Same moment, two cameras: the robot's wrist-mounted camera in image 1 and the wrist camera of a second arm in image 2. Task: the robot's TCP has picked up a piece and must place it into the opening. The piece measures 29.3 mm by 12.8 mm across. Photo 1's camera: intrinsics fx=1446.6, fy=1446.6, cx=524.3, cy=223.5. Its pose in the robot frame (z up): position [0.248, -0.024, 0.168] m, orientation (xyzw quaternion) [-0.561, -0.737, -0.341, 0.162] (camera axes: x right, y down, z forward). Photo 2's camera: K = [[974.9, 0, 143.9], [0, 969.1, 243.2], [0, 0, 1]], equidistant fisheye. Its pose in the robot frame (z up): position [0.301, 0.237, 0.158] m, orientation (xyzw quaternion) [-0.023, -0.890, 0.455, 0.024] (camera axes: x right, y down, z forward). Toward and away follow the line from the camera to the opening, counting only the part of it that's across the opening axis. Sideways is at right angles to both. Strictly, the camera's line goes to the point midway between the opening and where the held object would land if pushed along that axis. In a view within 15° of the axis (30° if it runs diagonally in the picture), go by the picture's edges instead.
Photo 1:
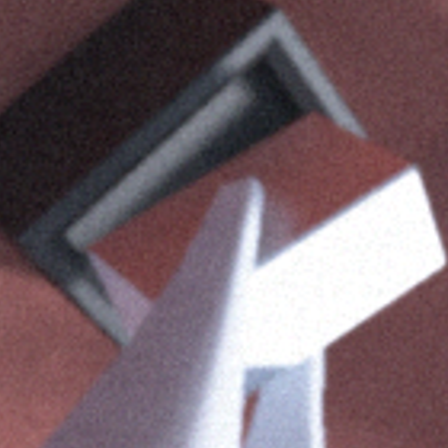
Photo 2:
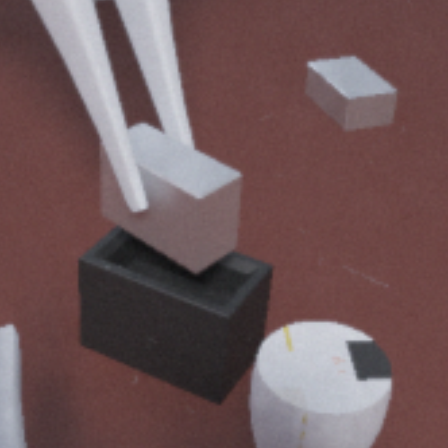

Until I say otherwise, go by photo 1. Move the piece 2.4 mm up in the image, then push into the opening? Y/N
No. Twist the piece 14 degrees counterclockwise, as seen from its back end. Then make that move, and push it straight in.
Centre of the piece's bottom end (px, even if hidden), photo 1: (221, 222)
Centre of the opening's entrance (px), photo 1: (208, 187)
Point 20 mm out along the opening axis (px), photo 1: (297, 245)
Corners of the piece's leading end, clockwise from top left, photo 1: (89, 246), (309, 116), (339, 200), (131, 332)
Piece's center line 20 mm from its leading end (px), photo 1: (319, 290)
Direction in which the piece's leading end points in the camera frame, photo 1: [-0.64, -0.34, 0.69]
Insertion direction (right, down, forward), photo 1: [-0.62, -0.32, 0.72]
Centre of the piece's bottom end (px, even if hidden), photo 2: (167, 232)
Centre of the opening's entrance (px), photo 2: (176, 260)
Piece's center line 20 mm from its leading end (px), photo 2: (169, 157)
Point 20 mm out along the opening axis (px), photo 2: (179, 186)
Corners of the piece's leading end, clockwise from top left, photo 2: (105, 216), (142, 196), (232, 249), (195, 273)
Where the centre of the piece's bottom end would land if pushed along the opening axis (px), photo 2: (166, 257)
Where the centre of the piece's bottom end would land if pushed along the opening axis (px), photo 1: (193, 202)
